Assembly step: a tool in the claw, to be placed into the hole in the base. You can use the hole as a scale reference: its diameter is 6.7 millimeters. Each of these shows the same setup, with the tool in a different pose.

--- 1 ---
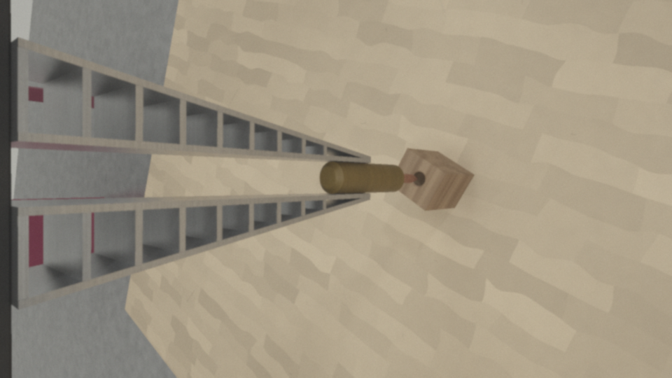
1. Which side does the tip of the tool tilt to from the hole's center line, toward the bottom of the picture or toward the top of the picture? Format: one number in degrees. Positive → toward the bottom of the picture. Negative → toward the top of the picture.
0
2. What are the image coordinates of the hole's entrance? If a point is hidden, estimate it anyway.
(418, 178)
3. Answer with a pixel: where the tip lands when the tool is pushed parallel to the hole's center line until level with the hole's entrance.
(418, 178)

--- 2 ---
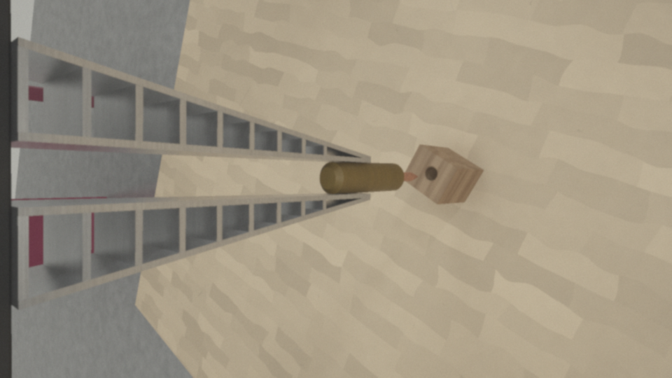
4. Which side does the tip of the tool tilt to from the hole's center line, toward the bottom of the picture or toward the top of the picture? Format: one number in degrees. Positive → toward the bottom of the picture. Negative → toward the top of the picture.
-1
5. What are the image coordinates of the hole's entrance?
(430, 173)
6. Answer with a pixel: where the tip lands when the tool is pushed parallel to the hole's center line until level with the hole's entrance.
(430, 176)

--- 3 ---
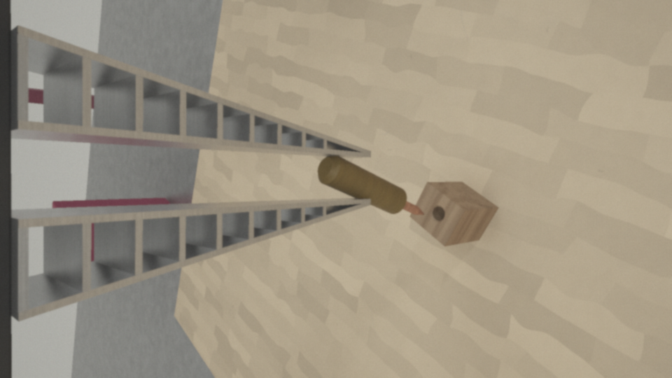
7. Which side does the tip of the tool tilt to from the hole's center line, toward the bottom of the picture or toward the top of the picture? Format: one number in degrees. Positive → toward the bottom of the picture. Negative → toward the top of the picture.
19
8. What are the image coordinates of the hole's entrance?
(437, 213)
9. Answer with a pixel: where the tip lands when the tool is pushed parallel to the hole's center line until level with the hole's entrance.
(434, 213)

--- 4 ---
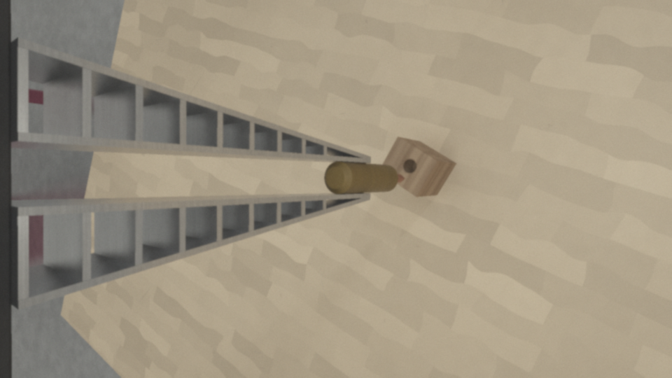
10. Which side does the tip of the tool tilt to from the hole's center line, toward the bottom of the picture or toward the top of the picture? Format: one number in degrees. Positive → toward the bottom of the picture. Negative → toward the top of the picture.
0
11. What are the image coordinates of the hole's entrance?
(409, 166)
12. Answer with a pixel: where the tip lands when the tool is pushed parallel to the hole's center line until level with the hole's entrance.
(408, 178)

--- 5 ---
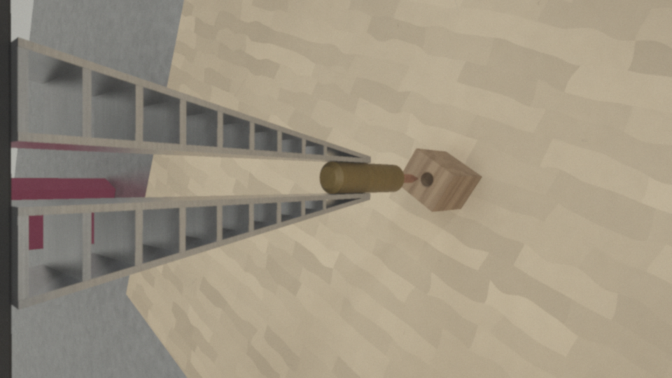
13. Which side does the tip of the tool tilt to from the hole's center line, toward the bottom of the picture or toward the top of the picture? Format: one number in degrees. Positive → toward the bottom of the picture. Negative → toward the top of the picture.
0
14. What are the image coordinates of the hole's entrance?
(426, 179)
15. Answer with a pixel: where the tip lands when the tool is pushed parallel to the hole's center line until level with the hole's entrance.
(420, 178)

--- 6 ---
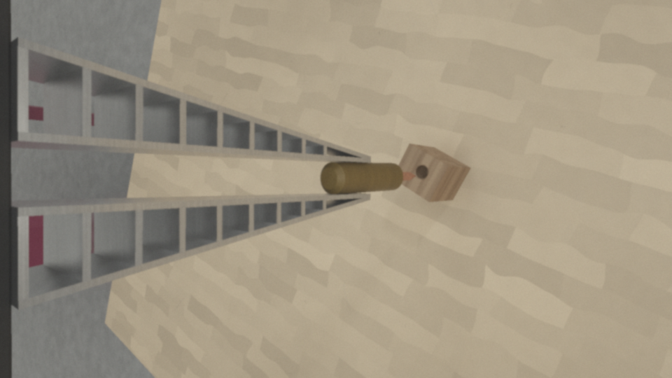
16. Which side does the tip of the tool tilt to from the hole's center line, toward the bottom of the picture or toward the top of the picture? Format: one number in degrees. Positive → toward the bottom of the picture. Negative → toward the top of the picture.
-2
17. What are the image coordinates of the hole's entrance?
(421, 171)
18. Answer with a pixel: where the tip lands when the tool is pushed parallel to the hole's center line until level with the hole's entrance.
(426, 176)

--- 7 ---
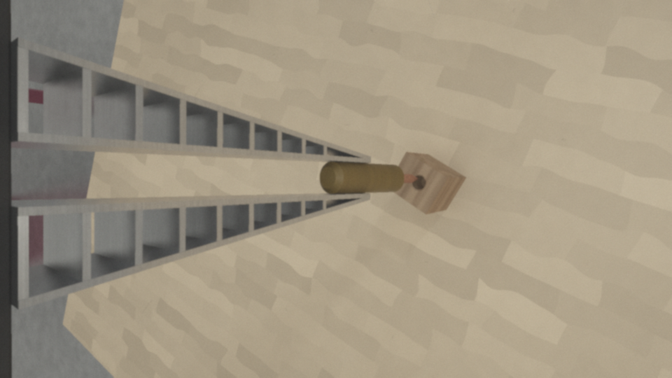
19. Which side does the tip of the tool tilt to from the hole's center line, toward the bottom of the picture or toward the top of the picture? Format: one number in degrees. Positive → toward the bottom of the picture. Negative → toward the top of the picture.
1
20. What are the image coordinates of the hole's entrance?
(418, 182)
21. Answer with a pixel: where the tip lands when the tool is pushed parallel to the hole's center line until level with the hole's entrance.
(418, 178)

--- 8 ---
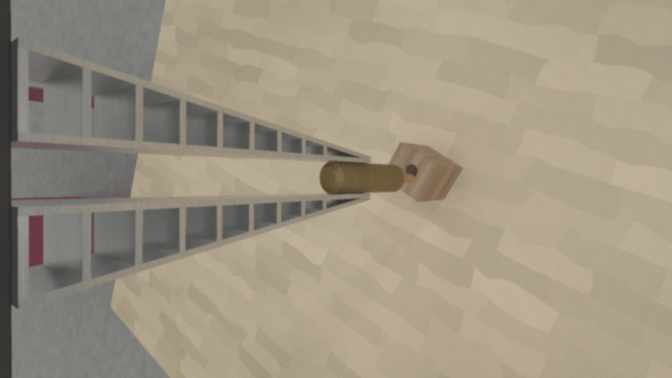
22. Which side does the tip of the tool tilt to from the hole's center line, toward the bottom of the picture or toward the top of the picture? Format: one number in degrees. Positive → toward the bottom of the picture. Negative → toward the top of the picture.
0
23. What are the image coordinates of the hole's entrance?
(410, 171)
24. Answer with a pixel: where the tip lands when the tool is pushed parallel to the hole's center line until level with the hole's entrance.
(424, 178)
